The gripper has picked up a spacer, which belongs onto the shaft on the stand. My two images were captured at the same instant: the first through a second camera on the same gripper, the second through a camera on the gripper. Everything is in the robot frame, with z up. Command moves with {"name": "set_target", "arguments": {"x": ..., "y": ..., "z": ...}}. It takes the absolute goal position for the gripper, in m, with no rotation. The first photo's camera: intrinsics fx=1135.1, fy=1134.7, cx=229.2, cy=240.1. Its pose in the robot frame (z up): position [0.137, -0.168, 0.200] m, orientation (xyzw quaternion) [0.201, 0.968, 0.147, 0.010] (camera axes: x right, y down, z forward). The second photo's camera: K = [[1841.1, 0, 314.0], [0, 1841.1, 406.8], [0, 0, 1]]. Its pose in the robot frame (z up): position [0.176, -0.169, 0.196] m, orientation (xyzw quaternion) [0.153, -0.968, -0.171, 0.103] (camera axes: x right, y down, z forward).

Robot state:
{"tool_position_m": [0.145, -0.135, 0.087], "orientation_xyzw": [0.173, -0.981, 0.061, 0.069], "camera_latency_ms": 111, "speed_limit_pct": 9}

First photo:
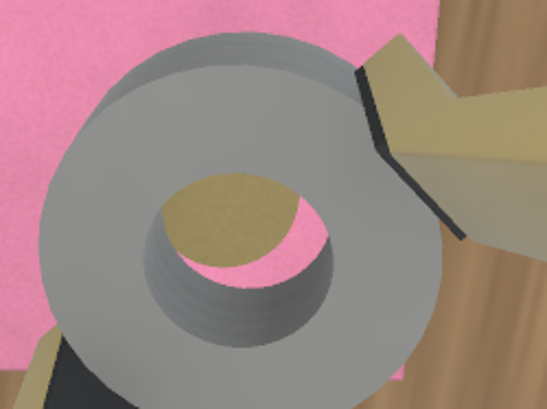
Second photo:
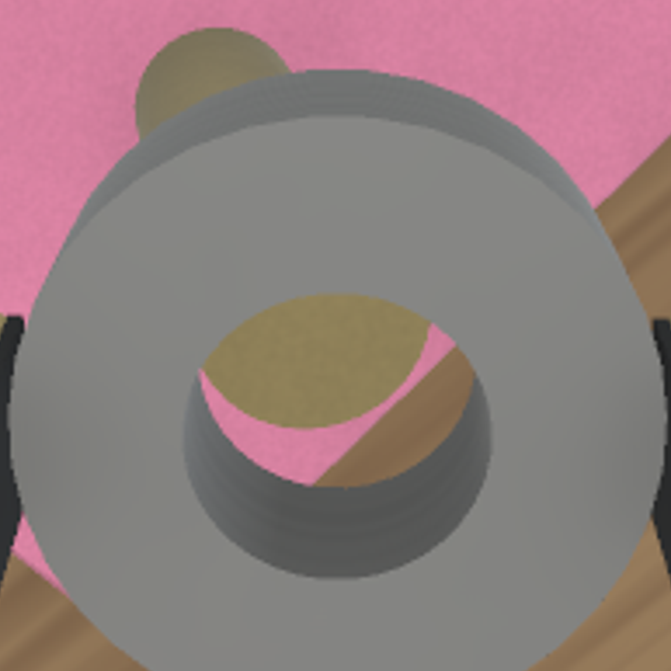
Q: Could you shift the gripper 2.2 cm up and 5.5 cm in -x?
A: {"name": "set_target", "arguments": {"x": 0.090, "y": -0.135, "z": 0.109}}
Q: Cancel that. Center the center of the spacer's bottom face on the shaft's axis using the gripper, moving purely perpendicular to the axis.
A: {"name": "set_target", "arguments": {"x": 0.147, "y": -0.137, "z": 0.087}}
